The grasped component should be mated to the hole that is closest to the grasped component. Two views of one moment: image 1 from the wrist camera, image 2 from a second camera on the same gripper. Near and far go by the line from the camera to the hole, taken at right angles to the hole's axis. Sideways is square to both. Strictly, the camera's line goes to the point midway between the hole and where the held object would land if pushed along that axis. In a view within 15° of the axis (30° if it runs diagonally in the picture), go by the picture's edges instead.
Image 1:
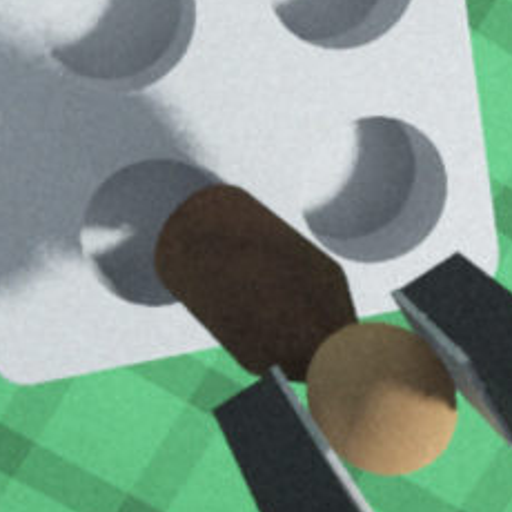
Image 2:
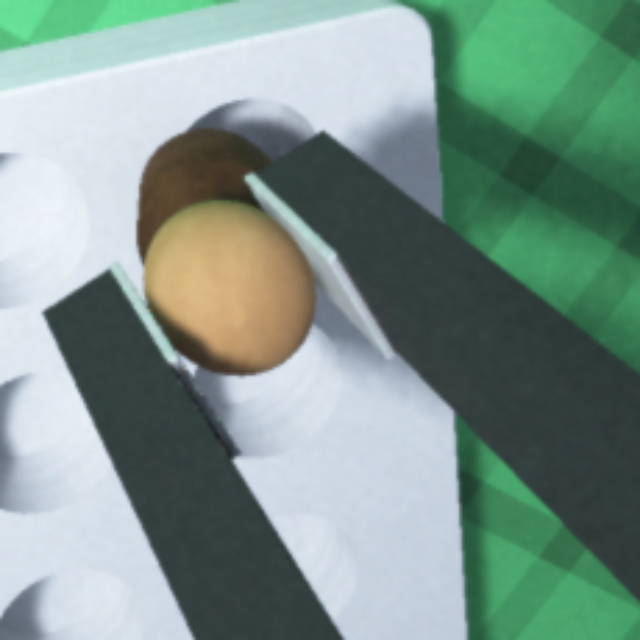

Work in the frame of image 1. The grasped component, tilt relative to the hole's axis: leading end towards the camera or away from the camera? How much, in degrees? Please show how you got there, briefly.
Leading end at x=205, y=238
30 mm back along its center line: x=360, y=378
If it were straight, that would be at x=268, y=332
The difference has a component of 102.0 px away from the camera
At about 8.66 px/mm, that's 102.0 / 8.66 = 11.8 mm
Its rear end leans asin(11.8 / 30) = 23° that way, so its leading end points towards the camera
So: towards, 23 degrees
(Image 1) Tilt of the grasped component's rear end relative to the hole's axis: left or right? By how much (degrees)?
right, 12 degrees
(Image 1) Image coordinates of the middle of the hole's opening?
x=157, y=233
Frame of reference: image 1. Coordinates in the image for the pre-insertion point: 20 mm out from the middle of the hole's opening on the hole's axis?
x=185, y=288
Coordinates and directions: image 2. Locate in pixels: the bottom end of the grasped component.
x=211, y=198
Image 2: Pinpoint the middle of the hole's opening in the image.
x=244, y=177
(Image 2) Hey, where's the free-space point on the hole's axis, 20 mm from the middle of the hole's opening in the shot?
x=329, y=265
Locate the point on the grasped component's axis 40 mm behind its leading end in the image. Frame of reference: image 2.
x=232, y=312
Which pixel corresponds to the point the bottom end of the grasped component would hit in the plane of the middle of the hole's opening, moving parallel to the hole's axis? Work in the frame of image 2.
x=198, y=183
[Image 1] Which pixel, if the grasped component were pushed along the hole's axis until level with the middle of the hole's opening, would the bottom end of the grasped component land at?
x=199, y=229
